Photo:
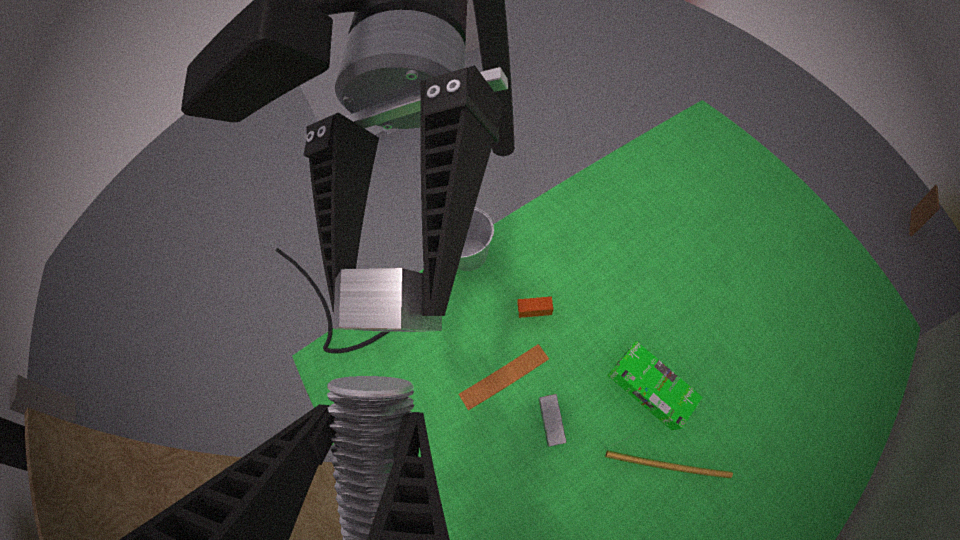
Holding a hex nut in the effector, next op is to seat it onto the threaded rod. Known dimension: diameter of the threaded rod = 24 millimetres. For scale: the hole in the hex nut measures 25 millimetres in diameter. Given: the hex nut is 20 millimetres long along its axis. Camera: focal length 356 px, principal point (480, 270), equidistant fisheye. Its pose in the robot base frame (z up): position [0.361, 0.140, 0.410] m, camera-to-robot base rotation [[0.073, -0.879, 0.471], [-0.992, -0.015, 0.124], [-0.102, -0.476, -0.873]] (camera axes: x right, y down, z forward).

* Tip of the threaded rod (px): (370, 382)
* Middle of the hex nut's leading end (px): (385, 330)
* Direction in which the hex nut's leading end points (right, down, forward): [0.01, 0.98, -0.19]
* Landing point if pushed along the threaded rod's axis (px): (385, 362)
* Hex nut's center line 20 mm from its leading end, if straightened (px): (386, 278)
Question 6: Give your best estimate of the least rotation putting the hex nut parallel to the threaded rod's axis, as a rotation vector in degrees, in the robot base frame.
[1, -3, -1]
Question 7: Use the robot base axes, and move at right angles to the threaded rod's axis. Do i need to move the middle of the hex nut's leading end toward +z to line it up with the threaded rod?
Yes
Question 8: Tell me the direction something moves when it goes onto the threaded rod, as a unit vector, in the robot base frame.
[-0.93, -0.03, -0.35]
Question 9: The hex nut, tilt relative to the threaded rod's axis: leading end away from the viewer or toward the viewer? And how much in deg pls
Toward, 3°
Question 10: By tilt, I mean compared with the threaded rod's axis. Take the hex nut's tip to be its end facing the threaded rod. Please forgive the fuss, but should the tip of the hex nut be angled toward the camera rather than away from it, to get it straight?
No
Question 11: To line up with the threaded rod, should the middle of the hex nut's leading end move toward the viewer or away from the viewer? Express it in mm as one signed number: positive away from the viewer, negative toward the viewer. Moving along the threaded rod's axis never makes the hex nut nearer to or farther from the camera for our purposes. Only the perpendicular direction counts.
-43.8
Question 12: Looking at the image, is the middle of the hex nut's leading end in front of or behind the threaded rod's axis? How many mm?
Behind, 43.8 mm
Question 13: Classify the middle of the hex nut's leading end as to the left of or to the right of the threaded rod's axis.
Right
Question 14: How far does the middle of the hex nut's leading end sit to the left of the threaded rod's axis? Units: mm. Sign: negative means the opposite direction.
-4.9
